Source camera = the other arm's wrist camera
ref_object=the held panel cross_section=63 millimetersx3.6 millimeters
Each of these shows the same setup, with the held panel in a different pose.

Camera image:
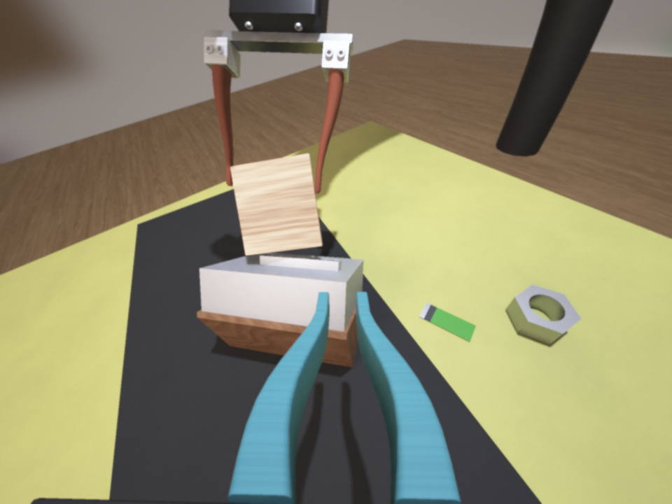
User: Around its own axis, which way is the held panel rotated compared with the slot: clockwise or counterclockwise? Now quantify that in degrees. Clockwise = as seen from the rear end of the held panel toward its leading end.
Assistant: counterclockwise, 8 deg
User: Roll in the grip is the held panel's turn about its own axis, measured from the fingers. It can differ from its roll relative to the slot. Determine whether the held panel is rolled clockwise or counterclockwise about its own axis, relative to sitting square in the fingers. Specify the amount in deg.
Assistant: 0 deg
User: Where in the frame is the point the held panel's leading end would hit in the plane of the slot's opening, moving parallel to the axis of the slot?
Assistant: x=283, y=258
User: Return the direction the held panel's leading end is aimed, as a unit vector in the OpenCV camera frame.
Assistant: [0.13, 0.98, 0.11]
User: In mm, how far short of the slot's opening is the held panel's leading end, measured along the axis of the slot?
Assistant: 6.4 mm

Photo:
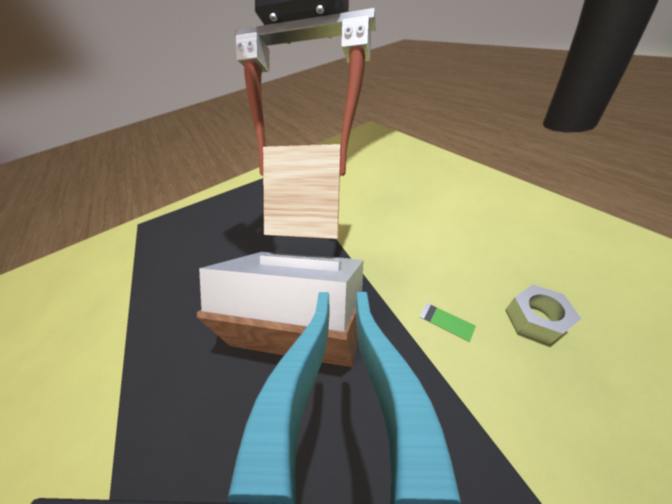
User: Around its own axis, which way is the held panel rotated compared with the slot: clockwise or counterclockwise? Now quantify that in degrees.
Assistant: 0 deg
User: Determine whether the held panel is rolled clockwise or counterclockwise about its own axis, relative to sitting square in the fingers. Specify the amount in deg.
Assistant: 0 deg
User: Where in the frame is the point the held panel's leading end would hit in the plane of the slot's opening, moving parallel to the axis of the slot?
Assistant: x=299, y=257
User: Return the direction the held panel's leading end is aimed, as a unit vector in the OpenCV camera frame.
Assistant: [-0.03, 0.99, 0.15]
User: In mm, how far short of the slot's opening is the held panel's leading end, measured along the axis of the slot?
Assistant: 17.7 mm

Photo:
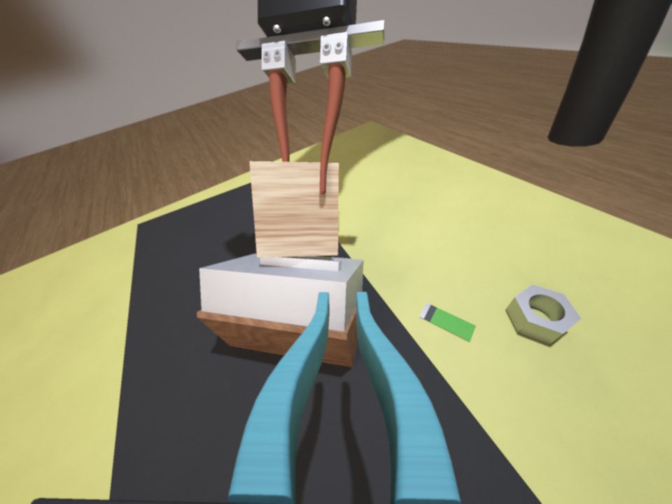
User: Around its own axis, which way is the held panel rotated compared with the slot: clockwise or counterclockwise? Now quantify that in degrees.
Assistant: counterclockwise, 21 deg
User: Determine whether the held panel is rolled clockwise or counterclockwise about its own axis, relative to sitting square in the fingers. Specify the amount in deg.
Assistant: counterclockwise, 21 deg
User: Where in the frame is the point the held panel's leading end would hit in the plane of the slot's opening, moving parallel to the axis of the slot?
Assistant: x=298, y=259
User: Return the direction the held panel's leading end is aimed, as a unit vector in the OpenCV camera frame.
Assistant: [-0.01, 0.97, 0.26]
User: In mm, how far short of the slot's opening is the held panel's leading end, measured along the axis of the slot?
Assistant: 2.9 mm

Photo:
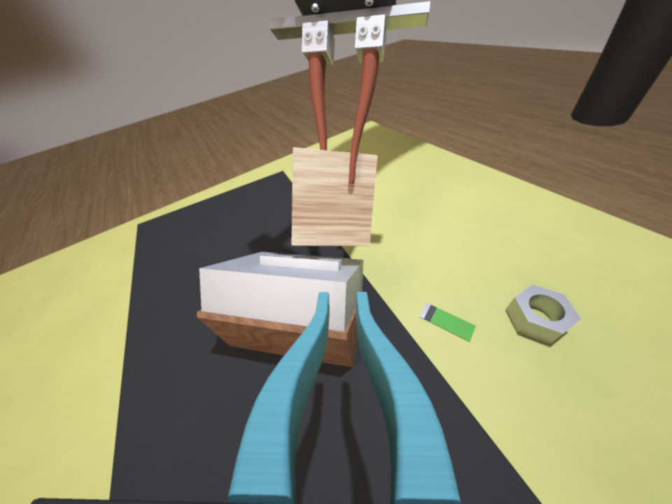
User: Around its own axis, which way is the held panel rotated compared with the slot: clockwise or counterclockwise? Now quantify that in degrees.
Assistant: counterclockwise, 26 deg
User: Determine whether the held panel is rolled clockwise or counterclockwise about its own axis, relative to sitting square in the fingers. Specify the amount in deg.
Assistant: counterclockwise, 26 deg
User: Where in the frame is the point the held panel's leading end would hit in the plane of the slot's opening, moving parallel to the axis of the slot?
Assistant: x=331, y=260
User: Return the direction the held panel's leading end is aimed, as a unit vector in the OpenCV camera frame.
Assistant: [-0.05, 0.97, 0.23]
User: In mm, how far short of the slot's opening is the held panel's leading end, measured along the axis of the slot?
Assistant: 12.0 mm

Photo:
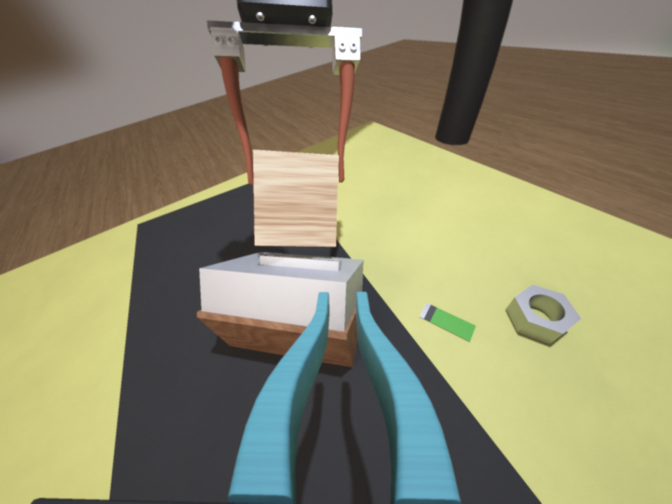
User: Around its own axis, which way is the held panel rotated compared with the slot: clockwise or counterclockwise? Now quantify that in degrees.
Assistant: counterclockwise, 21 deg
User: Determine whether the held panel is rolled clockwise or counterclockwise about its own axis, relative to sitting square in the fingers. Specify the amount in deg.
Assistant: clockwise, 1 deg
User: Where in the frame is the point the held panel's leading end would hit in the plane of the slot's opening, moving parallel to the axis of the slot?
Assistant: x=296, y=259
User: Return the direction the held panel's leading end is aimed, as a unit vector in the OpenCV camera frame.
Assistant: [-0.03, 0.99, 0.15]
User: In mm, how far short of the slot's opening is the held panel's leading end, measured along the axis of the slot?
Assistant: 10.8 mm
